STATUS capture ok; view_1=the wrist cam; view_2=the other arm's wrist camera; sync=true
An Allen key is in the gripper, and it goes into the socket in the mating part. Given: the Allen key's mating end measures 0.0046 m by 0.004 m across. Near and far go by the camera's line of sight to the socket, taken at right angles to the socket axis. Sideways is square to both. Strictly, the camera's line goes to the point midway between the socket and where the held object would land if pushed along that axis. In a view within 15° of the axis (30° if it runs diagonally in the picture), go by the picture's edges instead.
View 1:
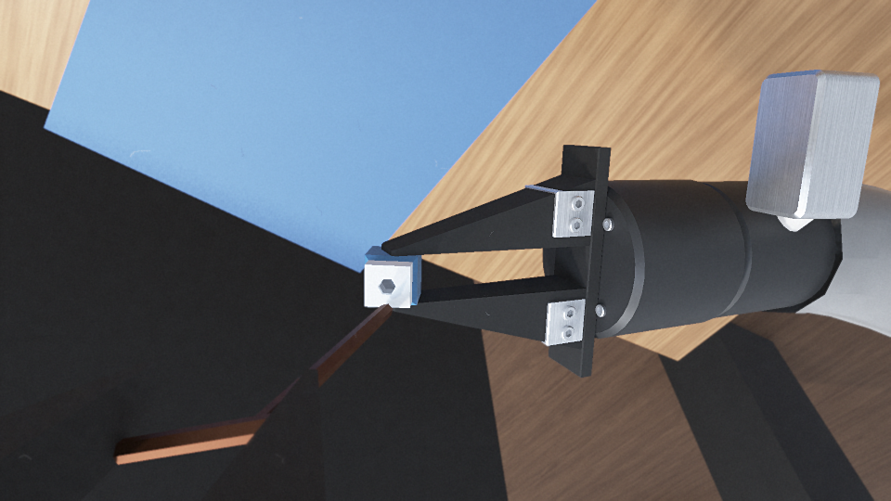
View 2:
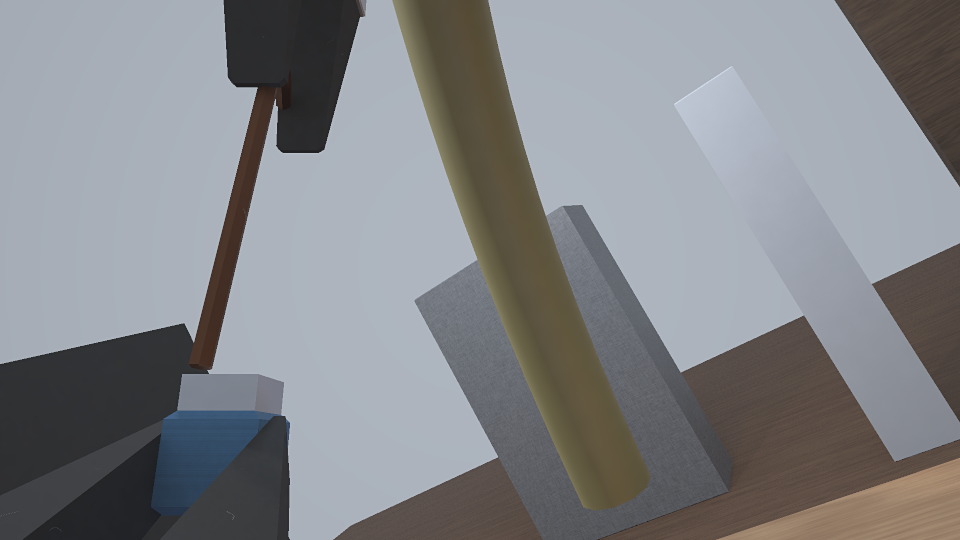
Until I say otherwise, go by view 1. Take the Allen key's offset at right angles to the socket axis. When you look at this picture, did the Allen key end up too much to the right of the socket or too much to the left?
right

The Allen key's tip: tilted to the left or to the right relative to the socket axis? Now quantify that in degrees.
Right, 7 deg

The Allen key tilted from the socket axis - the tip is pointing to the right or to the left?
Right

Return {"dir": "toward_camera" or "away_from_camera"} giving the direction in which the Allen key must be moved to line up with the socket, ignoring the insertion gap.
{"dir": "toward_camera"}

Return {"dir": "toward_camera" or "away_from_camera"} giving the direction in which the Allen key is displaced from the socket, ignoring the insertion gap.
{"dir": "away_from_camera"}

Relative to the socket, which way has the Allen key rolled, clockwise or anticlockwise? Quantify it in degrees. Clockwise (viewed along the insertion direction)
Anticlockwise, 15 deg

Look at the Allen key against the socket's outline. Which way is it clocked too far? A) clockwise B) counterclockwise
B

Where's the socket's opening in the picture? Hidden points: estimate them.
[387, 286]

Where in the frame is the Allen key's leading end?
[386, 309]

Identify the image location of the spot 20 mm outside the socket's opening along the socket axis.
[376, 305]

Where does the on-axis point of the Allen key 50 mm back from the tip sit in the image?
[330, 362]

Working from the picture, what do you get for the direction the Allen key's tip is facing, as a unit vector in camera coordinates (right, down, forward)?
[0.15, -0.14, 0.98]

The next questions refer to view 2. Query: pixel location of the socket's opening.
[236, 378]

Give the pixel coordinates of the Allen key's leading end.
[200, 367]

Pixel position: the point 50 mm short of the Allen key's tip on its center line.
[252, 150]

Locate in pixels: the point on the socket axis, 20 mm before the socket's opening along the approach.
[247, 278]

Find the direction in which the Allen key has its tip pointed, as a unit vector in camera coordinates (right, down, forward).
[-0.06, 0.92, -0.39]

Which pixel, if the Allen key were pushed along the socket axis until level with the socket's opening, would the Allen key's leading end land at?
[198, 378]

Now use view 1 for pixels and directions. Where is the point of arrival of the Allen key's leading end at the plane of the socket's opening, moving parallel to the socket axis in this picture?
[387, 307]
